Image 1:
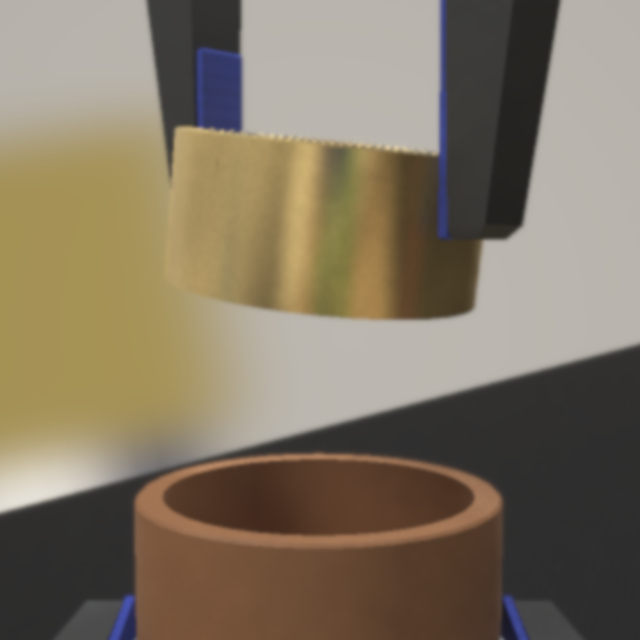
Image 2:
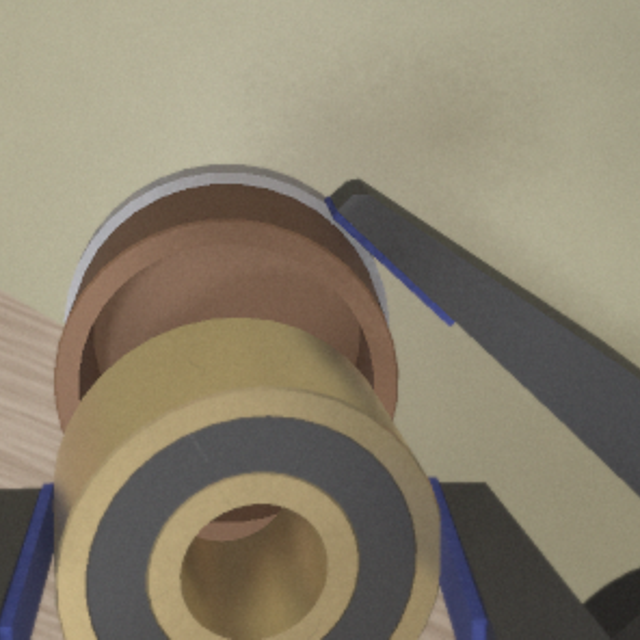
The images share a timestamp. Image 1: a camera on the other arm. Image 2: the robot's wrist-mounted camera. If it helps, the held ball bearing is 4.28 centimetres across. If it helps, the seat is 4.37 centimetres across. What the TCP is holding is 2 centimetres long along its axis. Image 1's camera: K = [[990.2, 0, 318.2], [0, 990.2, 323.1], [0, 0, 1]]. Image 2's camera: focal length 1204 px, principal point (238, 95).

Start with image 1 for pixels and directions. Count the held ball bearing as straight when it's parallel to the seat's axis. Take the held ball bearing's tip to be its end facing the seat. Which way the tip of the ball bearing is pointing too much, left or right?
It points too much to the left.

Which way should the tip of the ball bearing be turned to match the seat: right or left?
Right

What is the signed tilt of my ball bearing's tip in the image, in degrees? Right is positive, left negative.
-6°

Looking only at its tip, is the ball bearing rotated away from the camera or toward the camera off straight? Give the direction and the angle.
Away from the camera, 7°
